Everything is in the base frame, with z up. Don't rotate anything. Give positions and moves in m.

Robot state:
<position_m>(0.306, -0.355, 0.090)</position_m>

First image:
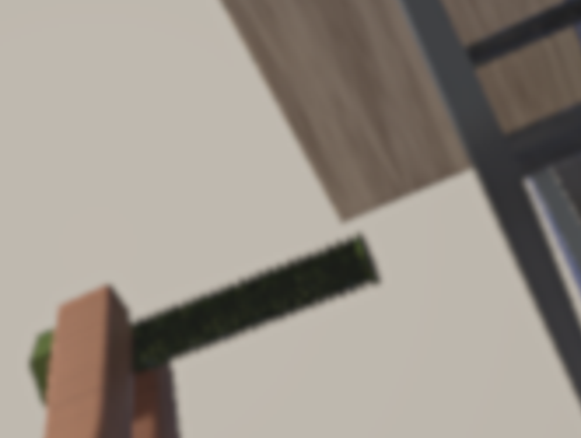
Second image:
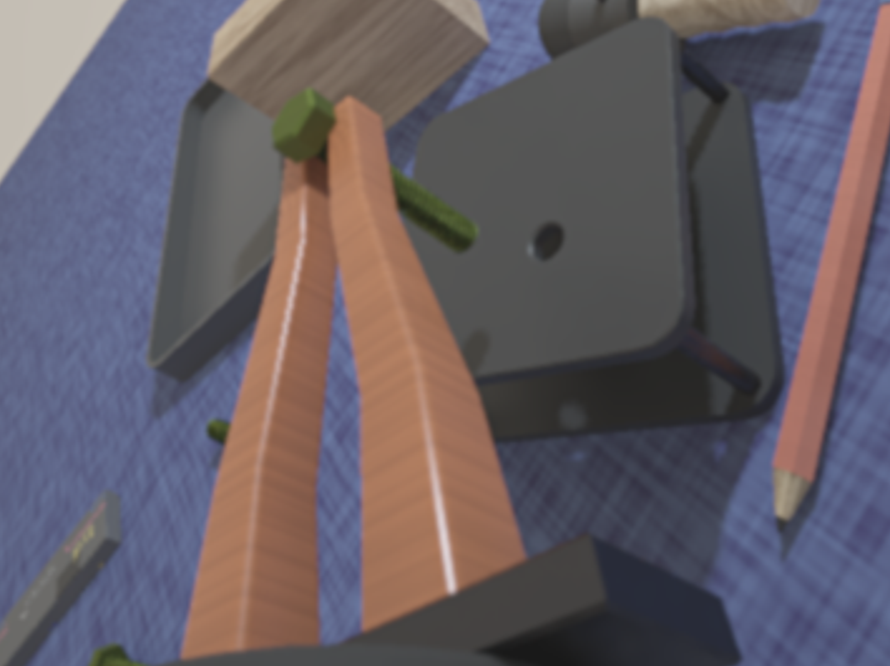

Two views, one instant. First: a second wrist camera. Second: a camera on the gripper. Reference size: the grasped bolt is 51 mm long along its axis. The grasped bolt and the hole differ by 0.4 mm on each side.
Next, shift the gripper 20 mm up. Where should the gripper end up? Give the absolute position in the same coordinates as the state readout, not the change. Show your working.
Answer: Now at (0.306, -0.355, 0.090)
Move by (0.000, 0.000, 0.020)
x: 0.306 + 0.000 = 0.306
y: -0.355 + 0.000 = -0.355
z: 0.090 + 0.020 = 0.110
=> (0.306, -0.355, 0.110)
